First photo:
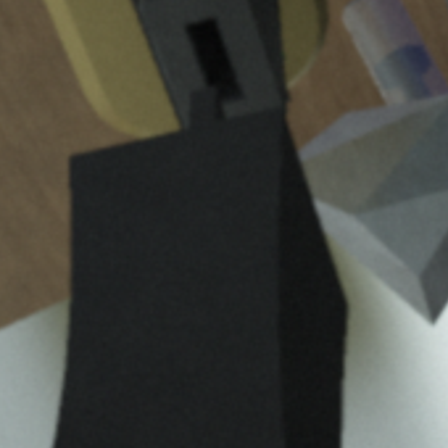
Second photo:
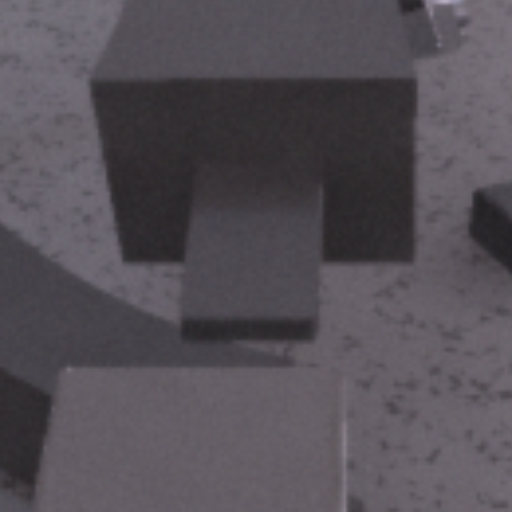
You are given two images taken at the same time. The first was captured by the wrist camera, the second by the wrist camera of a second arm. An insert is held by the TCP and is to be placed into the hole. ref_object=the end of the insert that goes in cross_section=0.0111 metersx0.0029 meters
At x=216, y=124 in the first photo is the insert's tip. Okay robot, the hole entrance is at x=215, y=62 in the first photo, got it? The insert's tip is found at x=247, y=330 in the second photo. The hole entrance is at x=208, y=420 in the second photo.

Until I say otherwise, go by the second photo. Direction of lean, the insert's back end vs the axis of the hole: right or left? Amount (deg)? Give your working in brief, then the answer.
Tip at x=247, y=330
30 mm back along its center line: x=267, y=97
If it were straight, that would be at x=268, y=100
The difference has a component of 1.7 px left
At about 10.68 px/mm, that's 1.7 / 10.68 = 0.2 mm
Its back end leans asin(0.2 / 30) = 0° that way
Answer: 0 degrees
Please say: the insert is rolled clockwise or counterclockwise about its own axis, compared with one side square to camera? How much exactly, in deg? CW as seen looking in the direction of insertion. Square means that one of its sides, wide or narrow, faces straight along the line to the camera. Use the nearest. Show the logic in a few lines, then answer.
Across its tip, its midline runs from x=182, y=330 to x=313, y=330
Square to the camera, that would run from x=182, y=325 to x=313, y=335
So it's rolled about 7° clockwise
Answer: 7 degrees clockwise
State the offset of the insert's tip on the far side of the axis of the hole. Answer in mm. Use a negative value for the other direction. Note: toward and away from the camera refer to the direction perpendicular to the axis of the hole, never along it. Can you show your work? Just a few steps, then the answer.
The second photo: tip at x=247, y=330, hole at x=208, y=420
The first photo: tip at x=216, y=124, hole at x=215, y=62
Let g be the gap along the axis, d the offset away from the second photo's camera, and s the offset to the right in the second photo
s ≈ 2.4 mm
In the second photo it looks 7.5 mm out along the axis: 0.77 g - 0.64 d + 0.01 s = 7.5
In the first photo it looks 0.2 mm across the axis (right is positive): 0.9 d + 0.43 s = 0.2
Solving: g = 8.9 mm, d = -0.9 mm
Answer: -0.9
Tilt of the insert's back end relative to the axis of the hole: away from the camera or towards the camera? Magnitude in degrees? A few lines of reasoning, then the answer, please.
Tip at x=247, y=330
30 mm back along its center line: x=267, y=97
If it were straight, that would be at x=268, y=100
The difference has a component of 2.2 px towards the camera
At about 8.4 px/mm, that's 2.2 / 8.4 = 0.3 mm
Its back end leans asin(0.3 / 30) = 1° that way, so its tip points away from the camera
Answer: 1 degree towards
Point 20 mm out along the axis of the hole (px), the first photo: x=215, y=167
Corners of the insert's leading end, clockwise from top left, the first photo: x=191, y=91, x=215, y=85, x=240, y=156, x=218, y=161
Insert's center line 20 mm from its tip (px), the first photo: x=214, y=242
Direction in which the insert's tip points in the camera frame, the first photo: [0.01, -0.53, 0.85]
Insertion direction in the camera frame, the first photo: [0.00, -0.53, 0.85]
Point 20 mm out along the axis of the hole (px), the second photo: x=227, y=242
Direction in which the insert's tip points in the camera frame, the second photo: [-0.01, 0.74, -0.68]
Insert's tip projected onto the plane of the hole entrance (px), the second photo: x=240, y=415
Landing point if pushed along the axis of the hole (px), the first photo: x=216, y=80
